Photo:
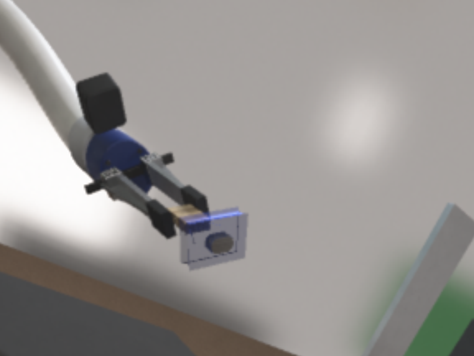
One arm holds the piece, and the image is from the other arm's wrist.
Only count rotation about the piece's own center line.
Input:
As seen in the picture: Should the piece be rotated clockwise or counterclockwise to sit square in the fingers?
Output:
Counterclockwise
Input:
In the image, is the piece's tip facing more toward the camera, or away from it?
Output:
Toward
